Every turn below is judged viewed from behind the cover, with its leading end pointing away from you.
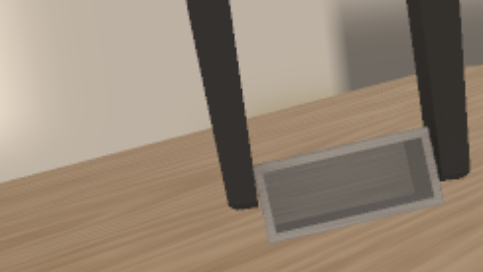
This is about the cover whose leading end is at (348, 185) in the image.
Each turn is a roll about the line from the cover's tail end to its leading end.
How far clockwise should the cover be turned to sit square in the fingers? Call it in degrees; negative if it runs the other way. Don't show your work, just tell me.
-5
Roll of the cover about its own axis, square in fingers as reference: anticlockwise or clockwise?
Clockwise
